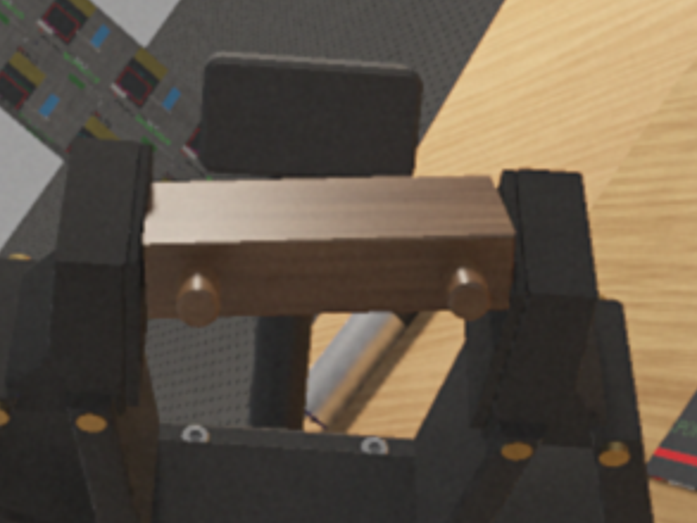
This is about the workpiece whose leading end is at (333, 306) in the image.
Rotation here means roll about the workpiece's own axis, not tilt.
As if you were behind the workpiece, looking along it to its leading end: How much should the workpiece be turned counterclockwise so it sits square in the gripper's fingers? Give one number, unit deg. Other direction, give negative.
5.1
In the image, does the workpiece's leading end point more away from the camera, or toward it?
Toward
